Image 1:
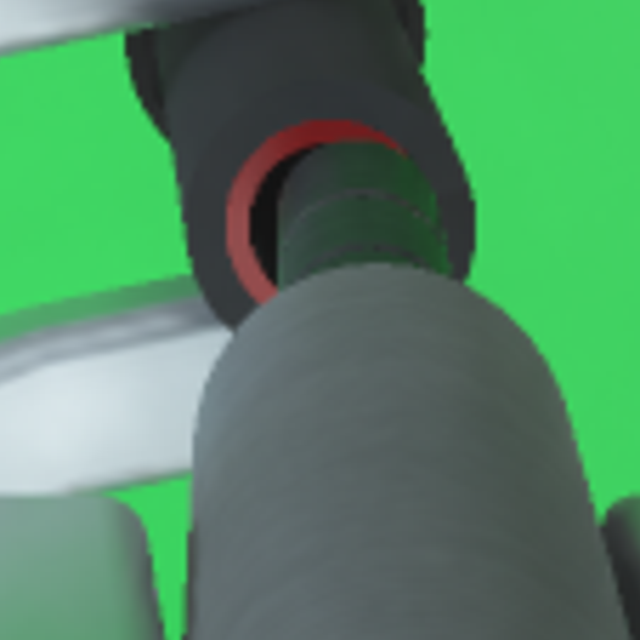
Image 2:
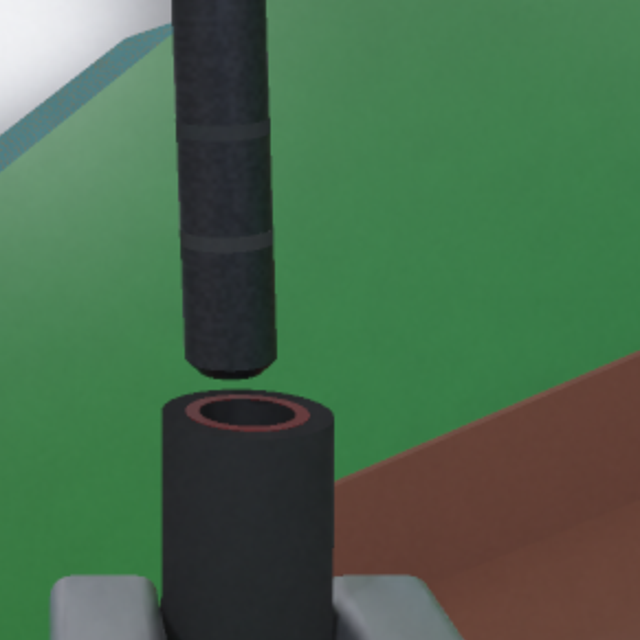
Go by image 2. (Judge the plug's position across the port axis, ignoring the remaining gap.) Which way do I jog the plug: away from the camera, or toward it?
toward
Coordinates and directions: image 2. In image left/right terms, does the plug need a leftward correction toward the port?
No
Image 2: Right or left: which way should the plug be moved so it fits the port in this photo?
right
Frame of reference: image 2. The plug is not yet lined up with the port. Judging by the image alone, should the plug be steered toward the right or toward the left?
Toward the right
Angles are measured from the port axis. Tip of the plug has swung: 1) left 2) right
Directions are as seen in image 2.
2
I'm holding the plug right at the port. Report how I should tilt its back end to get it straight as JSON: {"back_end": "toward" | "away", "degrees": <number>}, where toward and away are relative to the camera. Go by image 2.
{"back_end": "away", "degrees": 4}
